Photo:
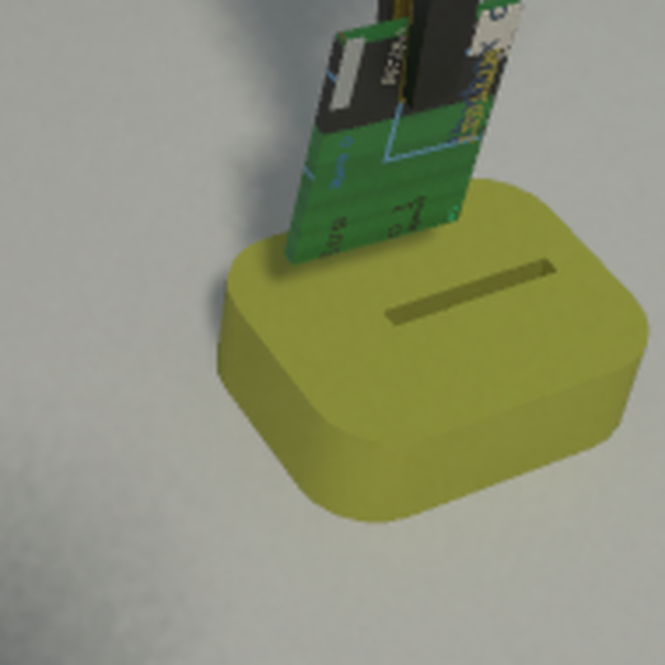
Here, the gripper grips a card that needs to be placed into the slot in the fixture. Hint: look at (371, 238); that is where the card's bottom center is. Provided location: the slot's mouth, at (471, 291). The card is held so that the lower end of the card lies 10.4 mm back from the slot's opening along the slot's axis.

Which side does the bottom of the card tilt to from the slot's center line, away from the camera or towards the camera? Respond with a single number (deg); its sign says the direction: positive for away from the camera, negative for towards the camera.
-2
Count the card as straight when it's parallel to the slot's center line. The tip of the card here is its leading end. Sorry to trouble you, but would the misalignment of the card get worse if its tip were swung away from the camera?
No
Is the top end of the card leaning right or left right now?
Right
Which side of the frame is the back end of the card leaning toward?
Right
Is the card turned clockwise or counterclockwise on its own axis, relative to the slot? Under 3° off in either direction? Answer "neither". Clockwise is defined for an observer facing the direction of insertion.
neither
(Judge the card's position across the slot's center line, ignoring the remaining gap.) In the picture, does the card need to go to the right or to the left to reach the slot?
It needs to go to the right.
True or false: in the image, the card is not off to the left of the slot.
False
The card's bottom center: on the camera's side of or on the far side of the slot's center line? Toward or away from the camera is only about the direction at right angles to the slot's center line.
camera's side
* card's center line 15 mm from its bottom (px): (398, 139)
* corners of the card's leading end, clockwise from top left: (282, 255), (448, 211), (457, 222), (292, 266)
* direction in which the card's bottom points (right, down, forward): [-0.14, 0.71, 0.69]
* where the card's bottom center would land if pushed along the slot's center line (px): (359, 301)
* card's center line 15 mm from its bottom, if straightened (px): (391, 141)
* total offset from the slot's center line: 15 mm
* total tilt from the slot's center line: 4°
